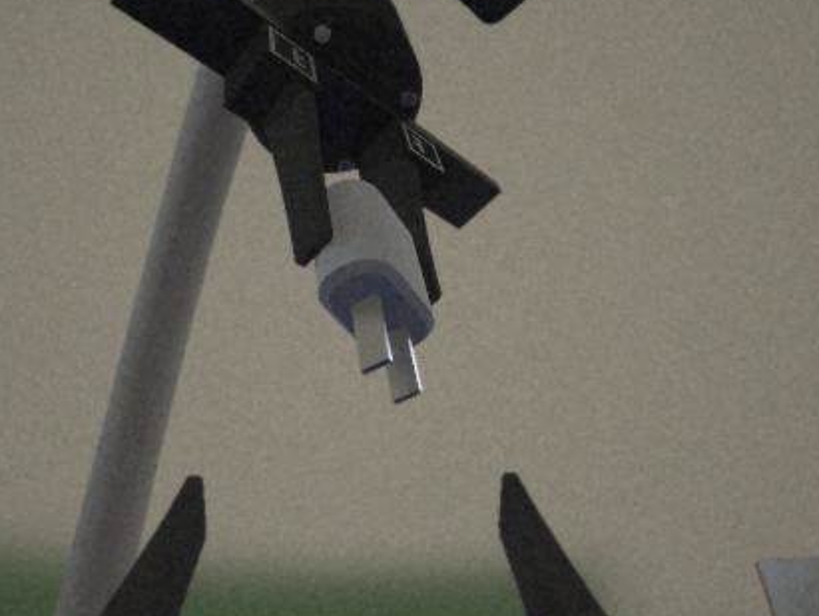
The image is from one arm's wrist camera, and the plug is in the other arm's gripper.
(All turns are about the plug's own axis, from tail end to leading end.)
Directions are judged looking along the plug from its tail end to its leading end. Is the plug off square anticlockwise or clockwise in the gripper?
anticlockwise

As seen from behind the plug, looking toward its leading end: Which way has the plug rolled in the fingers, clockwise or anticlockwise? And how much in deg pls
19° anticlockwise

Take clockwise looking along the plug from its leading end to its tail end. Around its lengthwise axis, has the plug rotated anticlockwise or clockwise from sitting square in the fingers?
clockwise
